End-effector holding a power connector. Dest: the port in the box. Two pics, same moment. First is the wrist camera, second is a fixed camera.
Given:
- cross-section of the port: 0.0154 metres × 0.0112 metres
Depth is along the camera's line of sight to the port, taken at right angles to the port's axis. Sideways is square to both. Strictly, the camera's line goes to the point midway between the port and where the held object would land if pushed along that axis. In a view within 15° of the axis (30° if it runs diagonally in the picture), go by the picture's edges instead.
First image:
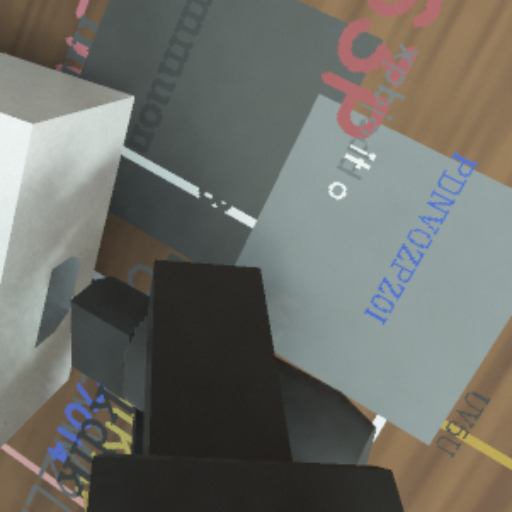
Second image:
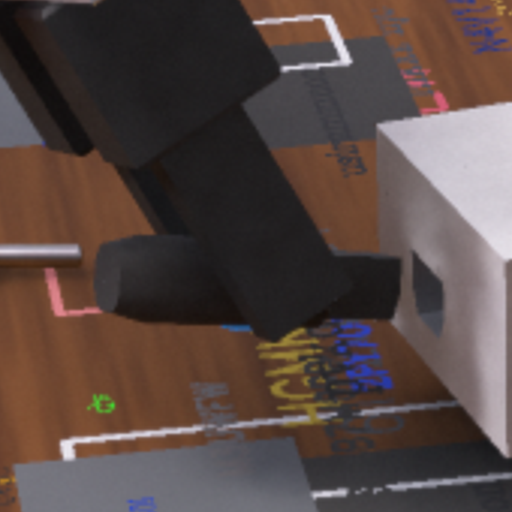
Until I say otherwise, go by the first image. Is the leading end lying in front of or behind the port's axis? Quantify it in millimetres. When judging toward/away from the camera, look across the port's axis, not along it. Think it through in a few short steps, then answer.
The first image: leading end at (91,315), port at (59,296)
The second image: leading end at (384,286), port at (427,296)
Let g be the gap along the axis, d the offset away from the first image's camera, and s the offset downward in the first image
s ≈ 0.7 mm
In the first image it looks 6.1 mm out along the axis: 0.93 g + 0.36 d = 6.1
In the second image it looks -2.9 mm across the axis (down is positive): 0.52 d - 0.85 s = -2.9
Solving: g = 8.3 mm, d = -4.4 mm
Answer: in front, 4.4 mm
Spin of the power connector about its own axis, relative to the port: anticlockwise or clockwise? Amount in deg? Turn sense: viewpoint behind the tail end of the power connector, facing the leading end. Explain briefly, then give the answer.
Across its leading end, its midline runs from (69,333) to (111,297)
Matched to the port, that would run from (70,325) to (110,305)
So it's rolled about 18° anticlockwise
Answer: anticlockwise, 18°
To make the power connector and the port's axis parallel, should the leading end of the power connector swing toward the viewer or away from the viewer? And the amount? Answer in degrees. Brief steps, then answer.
If it were straight, the power connector would be seen about 72° from end-on
It's seen about 62° from end-on
Its tail end leans 72 - 62 = 10° toward the viewer, so its leading end points away from the viewer
Answer: toward, 10°
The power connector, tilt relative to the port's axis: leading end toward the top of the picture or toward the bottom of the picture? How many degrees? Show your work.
Leading end at (91,315)
30 mm back along its center line: (243,406)
If it were straight, that would be at (257,387)
The difference has a component of 21.6 px toward the bottom of the picture
At about 6.98 px/mm, that's 21.6 / 6.98 = 3.1 mm
Its tail end leans asin(3.1 / 30) = 6° that way, so its leading end points toward the top of the picture
Answer: up, 6°
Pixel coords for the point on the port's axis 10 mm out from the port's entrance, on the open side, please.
(108,318)
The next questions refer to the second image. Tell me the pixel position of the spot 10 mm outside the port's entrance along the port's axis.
(370,306)
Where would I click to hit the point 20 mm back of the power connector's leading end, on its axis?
(270,282)
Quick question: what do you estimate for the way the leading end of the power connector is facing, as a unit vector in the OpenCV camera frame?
[0.95, 0.00, 0.32]
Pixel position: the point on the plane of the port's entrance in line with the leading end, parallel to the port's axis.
(431,278)
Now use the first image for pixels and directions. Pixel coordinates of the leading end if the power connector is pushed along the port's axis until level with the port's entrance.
(49,297)
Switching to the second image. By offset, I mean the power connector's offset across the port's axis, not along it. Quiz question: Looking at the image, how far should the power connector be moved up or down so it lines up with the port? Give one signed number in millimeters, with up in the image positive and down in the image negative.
-2.9 mm
